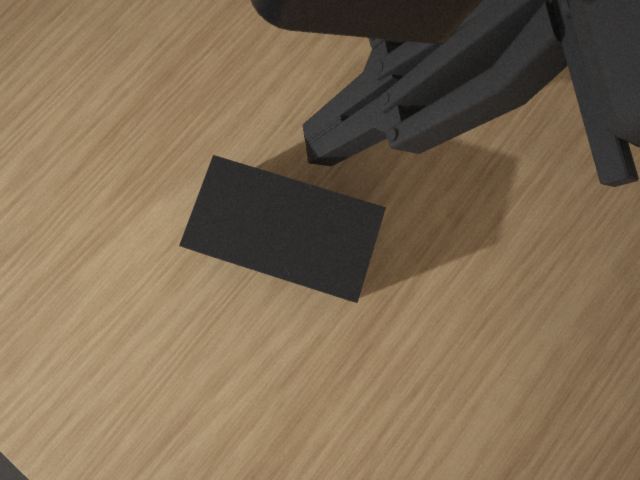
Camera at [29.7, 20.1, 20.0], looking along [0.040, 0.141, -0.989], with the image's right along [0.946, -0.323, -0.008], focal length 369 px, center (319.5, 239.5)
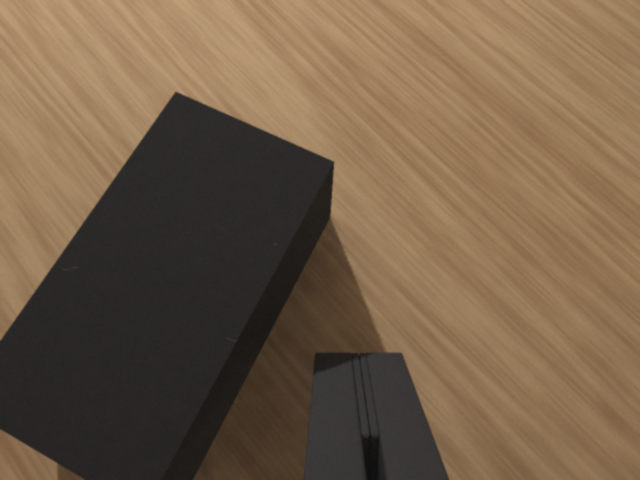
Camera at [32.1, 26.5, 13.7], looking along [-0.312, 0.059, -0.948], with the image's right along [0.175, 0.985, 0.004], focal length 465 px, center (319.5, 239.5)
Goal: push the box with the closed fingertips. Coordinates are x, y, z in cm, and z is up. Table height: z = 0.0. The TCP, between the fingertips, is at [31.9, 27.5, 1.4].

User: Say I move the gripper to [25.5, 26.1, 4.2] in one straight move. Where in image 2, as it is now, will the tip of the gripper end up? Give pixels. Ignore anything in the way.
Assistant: [255, 108]

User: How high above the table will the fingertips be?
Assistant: 4.2 cm

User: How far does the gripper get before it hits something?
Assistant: About 2.2 cm

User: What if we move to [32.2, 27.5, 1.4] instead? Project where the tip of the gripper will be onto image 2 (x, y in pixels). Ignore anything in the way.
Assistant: [359, 388]

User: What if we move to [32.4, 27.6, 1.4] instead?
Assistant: [365, 397]

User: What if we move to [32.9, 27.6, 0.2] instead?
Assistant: [362, 418]
